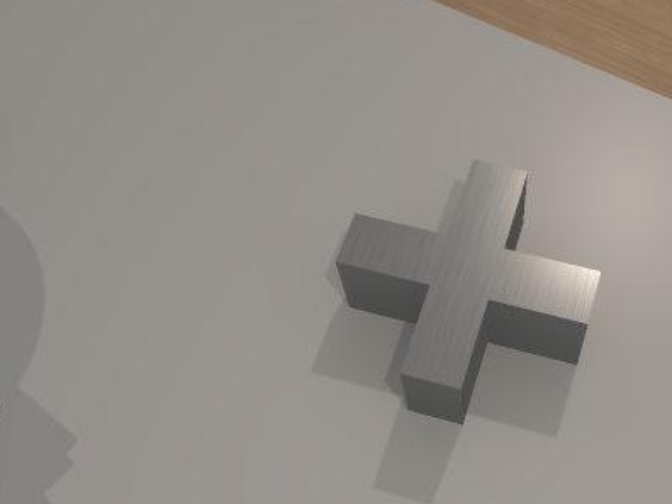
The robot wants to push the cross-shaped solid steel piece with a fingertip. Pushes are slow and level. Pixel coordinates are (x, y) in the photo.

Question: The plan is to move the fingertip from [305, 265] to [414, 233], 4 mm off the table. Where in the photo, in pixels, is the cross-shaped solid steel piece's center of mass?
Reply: [468, 290]

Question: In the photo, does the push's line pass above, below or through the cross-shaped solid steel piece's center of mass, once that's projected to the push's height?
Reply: Above it

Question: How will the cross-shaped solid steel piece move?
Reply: It slides, and turns clockwise by about 30° (seen from above).
